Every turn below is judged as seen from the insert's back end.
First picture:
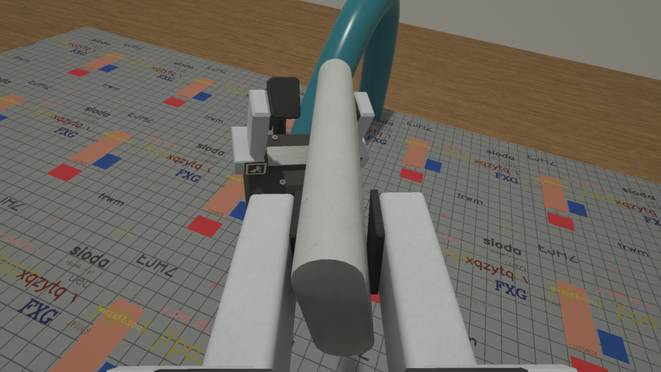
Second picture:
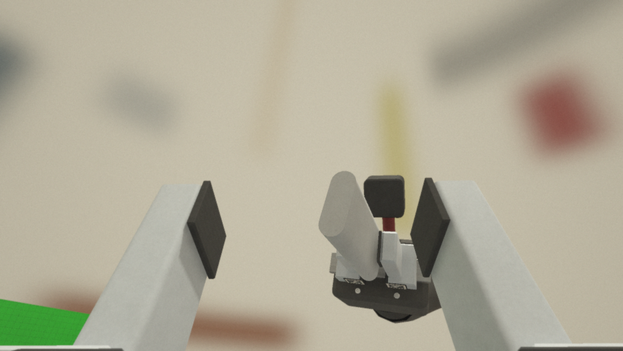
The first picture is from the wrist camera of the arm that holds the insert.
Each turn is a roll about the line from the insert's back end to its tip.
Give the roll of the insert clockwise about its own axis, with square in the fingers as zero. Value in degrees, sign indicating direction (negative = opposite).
-8
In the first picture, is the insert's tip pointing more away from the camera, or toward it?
Away
